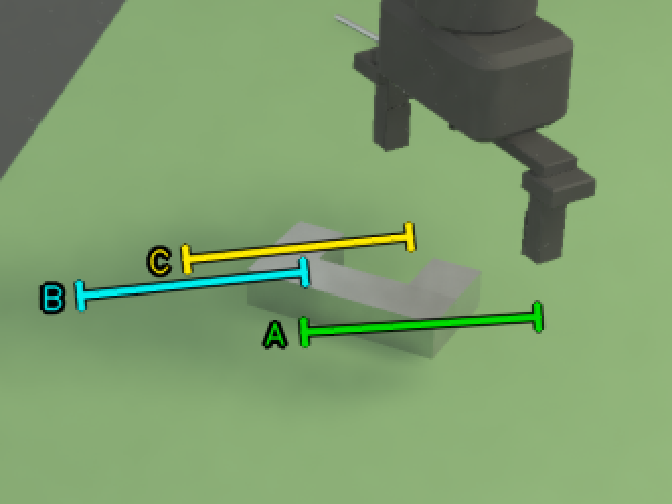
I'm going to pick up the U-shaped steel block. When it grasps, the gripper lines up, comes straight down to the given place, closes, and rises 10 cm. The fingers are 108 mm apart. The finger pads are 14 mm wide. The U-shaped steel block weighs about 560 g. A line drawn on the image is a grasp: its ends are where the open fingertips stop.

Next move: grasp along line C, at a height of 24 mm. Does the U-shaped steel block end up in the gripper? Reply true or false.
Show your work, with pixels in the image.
Open fingertips: (186, 259) and (409, 236)
Way in: clear.
Between the pads: nothing. They close 5 mm short of it.
Answer: false
